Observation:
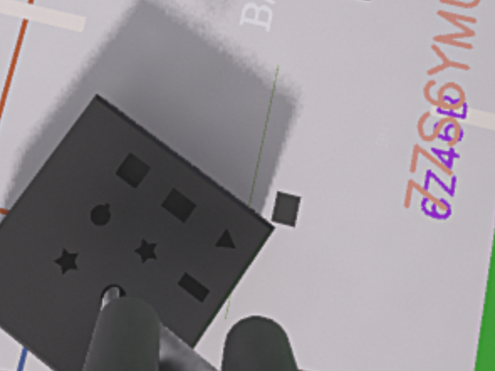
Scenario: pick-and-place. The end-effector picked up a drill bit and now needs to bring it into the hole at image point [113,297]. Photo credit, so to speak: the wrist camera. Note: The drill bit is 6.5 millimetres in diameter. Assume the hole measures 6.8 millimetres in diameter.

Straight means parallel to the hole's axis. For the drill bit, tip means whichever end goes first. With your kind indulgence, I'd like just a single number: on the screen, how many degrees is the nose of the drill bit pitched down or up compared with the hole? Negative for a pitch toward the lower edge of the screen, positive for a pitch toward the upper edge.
-5°

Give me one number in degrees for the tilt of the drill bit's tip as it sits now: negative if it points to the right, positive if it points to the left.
+14°

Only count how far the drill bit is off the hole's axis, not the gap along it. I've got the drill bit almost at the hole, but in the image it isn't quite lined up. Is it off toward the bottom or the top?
top

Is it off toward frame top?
Yes

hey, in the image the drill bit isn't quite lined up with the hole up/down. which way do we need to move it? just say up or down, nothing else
down

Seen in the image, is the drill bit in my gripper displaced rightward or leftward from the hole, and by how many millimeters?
Rightward, 2 mm

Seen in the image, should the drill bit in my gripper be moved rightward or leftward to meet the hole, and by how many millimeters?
Leftward, 2 mm

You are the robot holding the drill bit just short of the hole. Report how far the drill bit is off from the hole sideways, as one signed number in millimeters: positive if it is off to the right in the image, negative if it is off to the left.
+2 mm
